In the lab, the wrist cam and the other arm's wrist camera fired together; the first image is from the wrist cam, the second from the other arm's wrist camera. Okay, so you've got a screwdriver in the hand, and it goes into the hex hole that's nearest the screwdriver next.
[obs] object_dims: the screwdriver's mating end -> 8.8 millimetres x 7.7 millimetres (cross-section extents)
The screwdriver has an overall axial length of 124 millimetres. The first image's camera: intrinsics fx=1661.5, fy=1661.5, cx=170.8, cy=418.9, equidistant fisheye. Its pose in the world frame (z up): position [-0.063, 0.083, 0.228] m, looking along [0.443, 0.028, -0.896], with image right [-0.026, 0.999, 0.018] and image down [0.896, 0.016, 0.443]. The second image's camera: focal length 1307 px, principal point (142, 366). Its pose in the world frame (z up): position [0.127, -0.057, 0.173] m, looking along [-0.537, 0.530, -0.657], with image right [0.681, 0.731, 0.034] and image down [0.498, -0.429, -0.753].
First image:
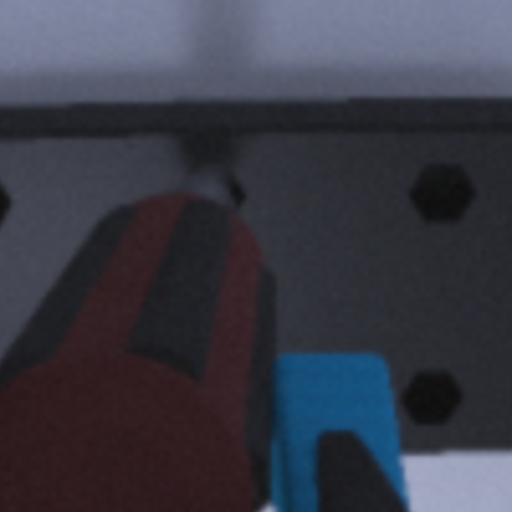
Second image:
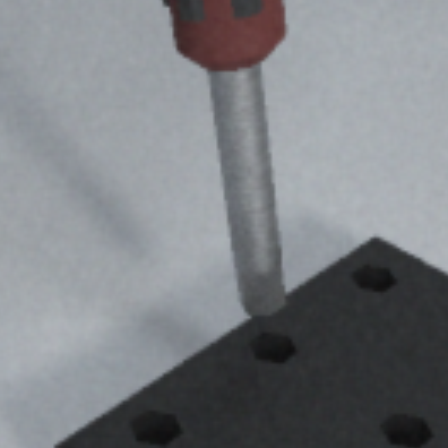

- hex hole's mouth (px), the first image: (211, 196)
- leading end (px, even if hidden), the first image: (203, 203)
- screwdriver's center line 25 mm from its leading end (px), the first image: (192, 235)
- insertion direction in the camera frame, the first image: [-0.02, -0.44, 0.90]
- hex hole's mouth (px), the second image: (272, 347)
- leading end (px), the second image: (263, 305)
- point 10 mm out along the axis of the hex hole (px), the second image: (278, 306)
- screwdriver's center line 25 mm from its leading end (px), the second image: (248, 188)
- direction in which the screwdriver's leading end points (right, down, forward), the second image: [0.15, 0.79, 0.60]
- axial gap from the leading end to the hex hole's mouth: 9.7 mm
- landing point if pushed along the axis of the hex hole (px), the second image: (258, 345)
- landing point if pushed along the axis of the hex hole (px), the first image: (200, 180)
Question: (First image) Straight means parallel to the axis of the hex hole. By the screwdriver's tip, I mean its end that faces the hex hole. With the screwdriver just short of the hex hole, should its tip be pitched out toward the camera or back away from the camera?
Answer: Out toward the camera
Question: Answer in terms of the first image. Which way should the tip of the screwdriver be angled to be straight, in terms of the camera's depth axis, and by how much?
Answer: Toward the camera, 11°
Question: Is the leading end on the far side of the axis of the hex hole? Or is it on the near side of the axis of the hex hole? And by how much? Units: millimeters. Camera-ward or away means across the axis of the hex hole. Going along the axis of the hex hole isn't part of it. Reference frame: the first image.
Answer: 2.5 mm to the near side
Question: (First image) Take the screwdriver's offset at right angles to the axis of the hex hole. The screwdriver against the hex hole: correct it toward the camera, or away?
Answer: away
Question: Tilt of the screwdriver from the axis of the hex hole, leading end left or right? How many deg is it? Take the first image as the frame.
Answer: 4° right
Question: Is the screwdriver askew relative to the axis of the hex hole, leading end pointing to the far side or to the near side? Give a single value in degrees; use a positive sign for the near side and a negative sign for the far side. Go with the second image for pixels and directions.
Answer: 2
